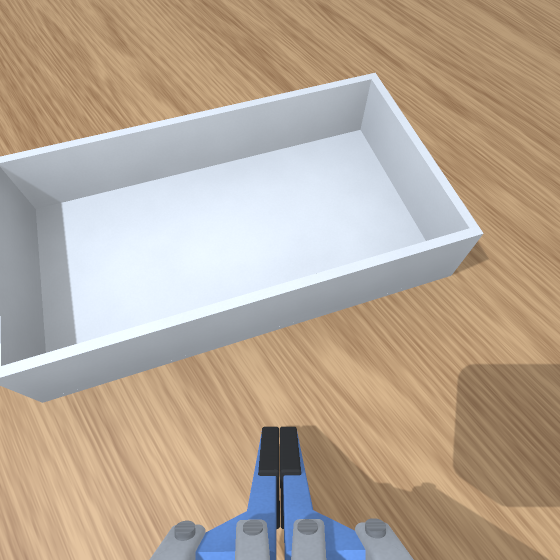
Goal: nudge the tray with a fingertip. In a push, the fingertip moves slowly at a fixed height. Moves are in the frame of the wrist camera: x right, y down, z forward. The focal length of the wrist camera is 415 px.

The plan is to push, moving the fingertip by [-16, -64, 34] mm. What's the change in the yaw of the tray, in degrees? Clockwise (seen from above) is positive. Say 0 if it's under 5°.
0

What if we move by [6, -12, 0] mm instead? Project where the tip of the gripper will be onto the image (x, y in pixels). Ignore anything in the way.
[296, 415]
